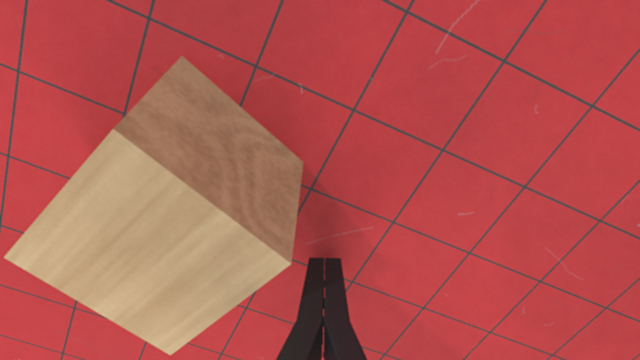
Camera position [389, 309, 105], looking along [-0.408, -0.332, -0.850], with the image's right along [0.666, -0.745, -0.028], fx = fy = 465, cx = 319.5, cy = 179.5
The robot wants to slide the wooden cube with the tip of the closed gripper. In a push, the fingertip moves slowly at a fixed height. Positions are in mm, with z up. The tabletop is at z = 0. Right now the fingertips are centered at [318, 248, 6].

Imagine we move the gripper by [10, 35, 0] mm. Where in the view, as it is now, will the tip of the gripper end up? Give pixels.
[248, 185]

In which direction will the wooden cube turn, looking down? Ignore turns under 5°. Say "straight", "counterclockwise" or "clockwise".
counterclockwise
